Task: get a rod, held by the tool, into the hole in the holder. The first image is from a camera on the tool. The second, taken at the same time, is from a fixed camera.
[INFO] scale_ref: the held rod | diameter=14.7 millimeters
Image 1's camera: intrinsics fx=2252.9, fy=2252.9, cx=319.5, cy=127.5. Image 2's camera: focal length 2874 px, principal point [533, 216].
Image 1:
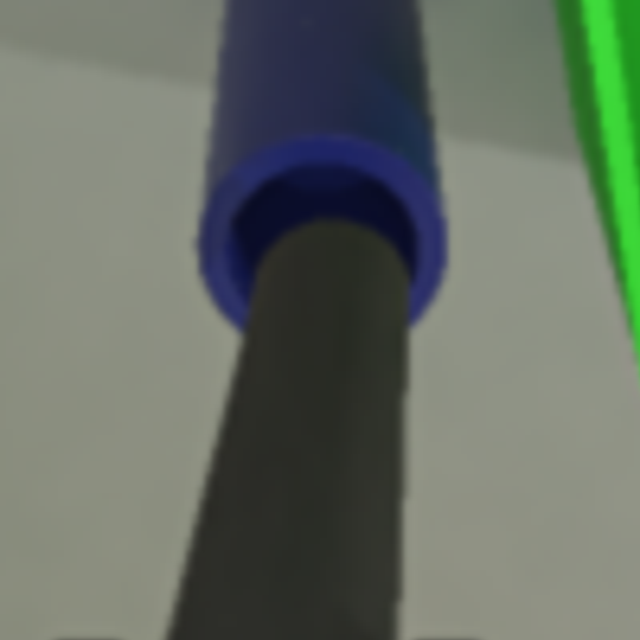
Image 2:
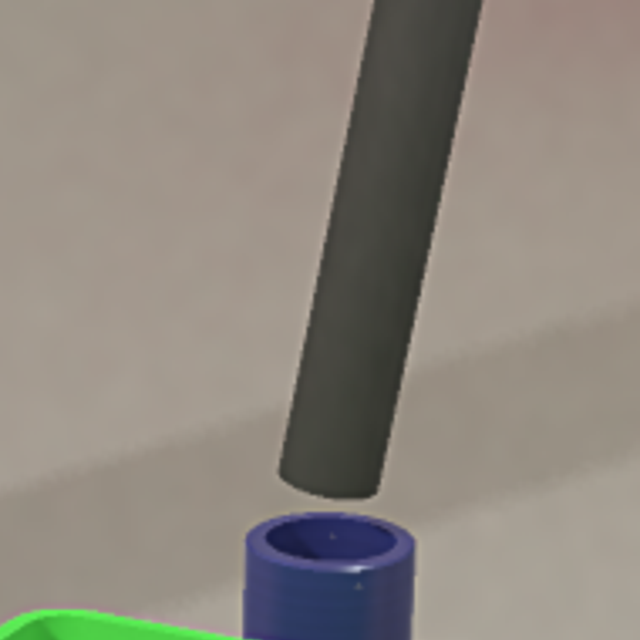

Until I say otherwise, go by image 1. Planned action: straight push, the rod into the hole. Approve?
Not yet. Swing the rod's rear end 3 deg right and 9 deg away from the camera, pivoting on its leading end. Then push it straight in.
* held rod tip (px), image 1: [332, 295]
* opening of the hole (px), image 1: [322, 251]
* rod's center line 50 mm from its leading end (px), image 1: [302, 509]
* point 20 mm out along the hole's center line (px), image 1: [323, 349]
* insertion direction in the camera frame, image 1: [0.00, -0.38, 0.92]
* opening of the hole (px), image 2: [331, 538]
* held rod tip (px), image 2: [328, 479]
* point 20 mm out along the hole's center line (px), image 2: [336, 405]
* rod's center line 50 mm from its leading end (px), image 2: [398, 146]
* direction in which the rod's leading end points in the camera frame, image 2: [-0.21, 0.94, 0.25]
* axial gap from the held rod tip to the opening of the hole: 9.1 mm
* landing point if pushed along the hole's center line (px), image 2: [326, 540]
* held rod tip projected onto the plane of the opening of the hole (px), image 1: [332, 253]

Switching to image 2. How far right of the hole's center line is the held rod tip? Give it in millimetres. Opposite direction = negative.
-0.7
